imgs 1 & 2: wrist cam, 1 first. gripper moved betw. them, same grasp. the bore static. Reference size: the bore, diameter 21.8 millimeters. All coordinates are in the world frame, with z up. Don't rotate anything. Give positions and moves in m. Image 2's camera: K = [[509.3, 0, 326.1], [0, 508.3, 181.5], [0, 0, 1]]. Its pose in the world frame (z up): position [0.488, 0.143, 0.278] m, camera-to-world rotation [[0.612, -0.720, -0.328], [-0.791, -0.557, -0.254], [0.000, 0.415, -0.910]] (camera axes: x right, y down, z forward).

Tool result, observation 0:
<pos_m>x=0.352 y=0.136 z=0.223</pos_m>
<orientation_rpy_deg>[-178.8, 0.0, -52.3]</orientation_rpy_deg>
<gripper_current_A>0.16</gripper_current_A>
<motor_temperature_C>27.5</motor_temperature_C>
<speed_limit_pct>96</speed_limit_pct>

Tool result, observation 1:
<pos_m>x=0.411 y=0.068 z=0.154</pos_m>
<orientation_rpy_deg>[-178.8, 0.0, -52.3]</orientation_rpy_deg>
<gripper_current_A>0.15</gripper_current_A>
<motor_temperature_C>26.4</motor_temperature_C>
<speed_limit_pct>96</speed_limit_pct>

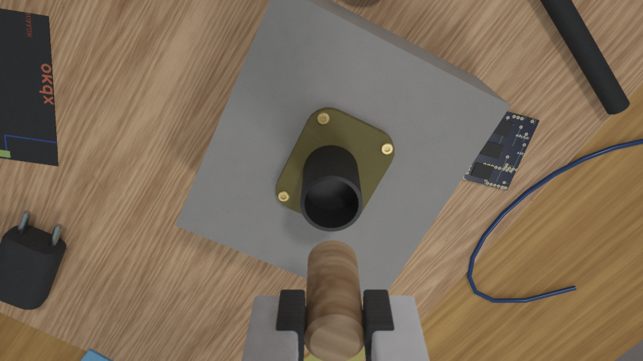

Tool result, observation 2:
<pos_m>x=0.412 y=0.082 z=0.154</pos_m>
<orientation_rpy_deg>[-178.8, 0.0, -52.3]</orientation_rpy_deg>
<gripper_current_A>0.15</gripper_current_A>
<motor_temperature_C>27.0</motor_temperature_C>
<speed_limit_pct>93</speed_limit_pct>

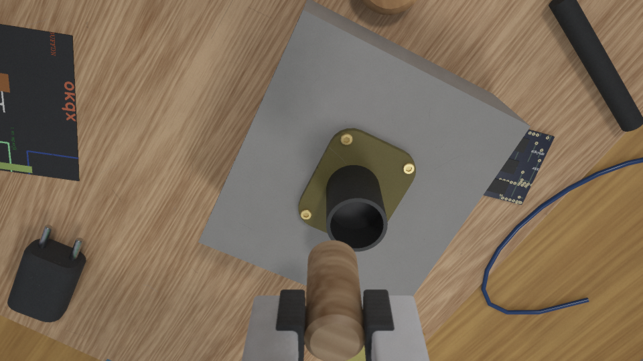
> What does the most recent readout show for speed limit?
93%

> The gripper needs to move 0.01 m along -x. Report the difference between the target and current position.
x=-0.010 y=0.000 z=0.000

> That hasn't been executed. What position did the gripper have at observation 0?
x=0.352 y=0.136 z=0.223
